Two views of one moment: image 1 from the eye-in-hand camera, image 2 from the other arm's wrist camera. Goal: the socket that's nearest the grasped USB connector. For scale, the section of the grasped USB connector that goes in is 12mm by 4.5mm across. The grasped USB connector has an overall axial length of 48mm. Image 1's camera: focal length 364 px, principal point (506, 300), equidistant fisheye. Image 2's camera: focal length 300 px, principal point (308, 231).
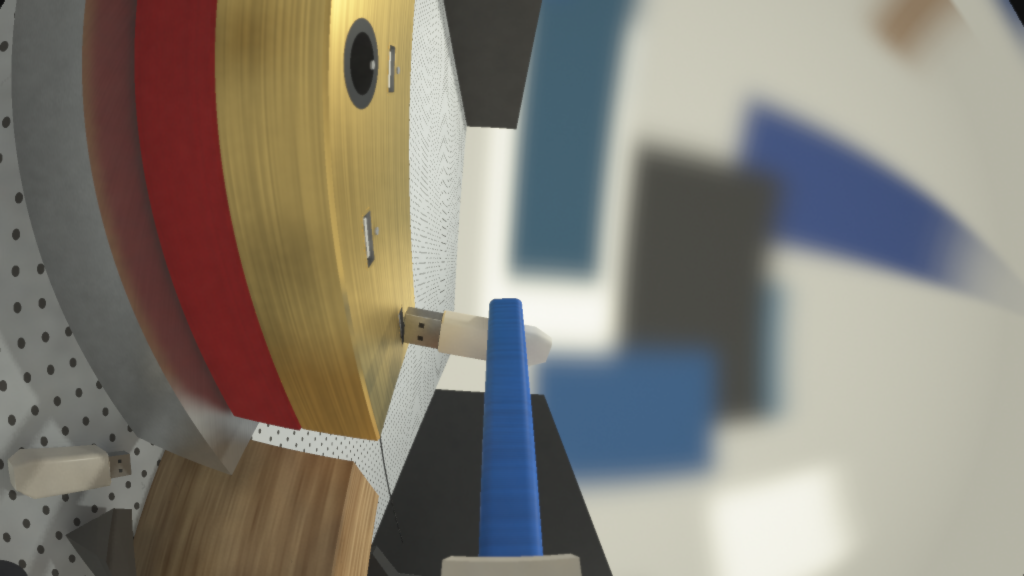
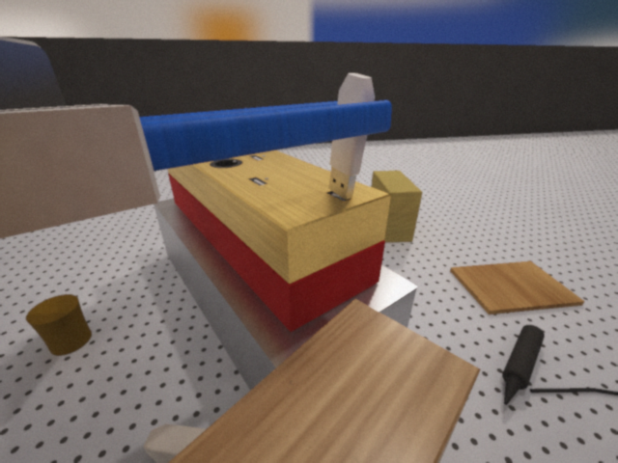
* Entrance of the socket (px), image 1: (401, 326)
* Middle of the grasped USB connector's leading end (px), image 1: (405, 324)
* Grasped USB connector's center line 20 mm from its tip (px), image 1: (464, 335)
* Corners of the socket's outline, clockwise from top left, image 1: (401, 305), (405, 336), (401, 345), (398, 314)
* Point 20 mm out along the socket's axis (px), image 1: (462, 330)
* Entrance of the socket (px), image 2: (338, 195)
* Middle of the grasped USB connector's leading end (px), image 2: (340, 193)
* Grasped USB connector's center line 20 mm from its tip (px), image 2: (347, 151)
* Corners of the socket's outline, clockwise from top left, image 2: (325, 192), (333, 190), (352, 198), (343, 201)
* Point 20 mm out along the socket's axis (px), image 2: (340, 151)
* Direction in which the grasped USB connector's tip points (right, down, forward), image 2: [-0.08, 0.80, 0.59]
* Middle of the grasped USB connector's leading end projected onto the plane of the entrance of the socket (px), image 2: (340, 195)
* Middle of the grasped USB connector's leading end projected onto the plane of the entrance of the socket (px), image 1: (402, 324)

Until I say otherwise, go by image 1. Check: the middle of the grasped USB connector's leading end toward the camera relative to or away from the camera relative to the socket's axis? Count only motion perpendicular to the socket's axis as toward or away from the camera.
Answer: Away

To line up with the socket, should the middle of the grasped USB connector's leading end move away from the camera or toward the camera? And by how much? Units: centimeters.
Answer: 0.1 cm toward

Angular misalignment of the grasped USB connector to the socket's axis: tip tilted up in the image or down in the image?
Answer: Up

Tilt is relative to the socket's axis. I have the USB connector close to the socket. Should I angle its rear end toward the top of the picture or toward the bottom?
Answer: Top

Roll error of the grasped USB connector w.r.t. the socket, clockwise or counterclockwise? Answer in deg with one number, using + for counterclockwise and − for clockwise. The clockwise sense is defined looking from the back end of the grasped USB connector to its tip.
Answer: 0

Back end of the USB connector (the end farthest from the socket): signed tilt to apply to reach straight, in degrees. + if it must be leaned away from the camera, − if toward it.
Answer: -5°

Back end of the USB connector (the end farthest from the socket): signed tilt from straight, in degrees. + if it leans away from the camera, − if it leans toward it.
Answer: 5°
